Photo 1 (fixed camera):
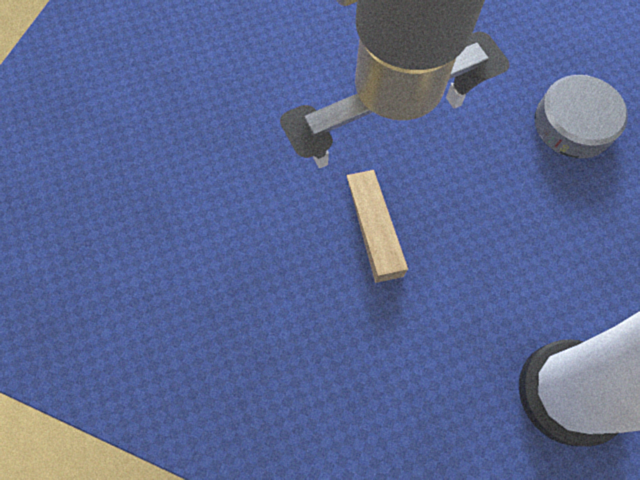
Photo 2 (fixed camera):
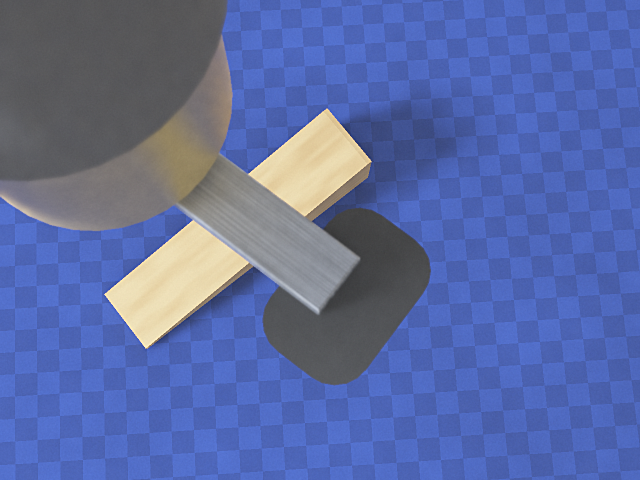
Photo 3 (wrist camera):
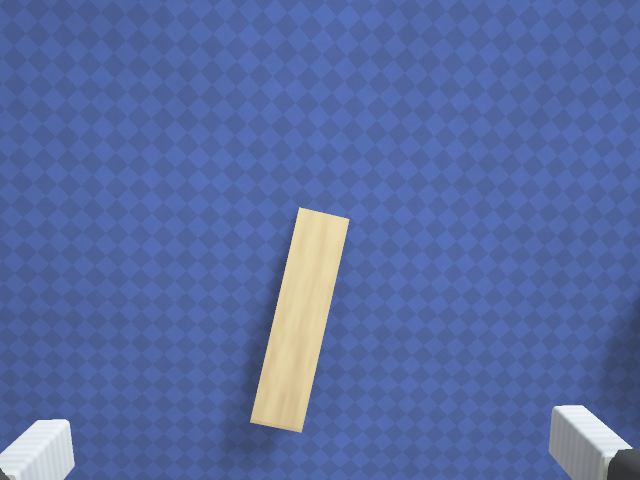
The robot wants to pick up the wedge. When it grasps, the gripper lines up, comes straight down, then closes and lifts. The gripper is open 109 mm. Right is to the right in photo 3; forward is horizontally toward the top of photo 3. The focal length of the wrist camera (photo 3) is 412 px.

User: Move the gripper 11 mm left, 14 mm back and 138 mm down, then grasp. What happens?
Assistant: It's held firmly, and lifts cleanly.

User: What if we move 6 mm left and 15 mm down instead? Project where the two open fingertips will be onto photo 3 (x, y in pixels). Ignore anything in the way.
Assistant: (81, 406) and (493, 395)

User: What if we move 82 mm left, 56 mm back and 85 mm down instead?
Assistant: (7, 437) and (252, 430)

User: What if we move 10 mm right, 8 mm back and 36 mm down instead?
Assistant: (173, 391) and (515, 382)

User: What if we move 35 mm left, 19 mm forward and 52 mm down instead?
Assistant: (49, 295) and (367, 289)

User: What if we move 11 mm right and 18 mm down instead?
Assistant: (151, 399) and (550, 389)
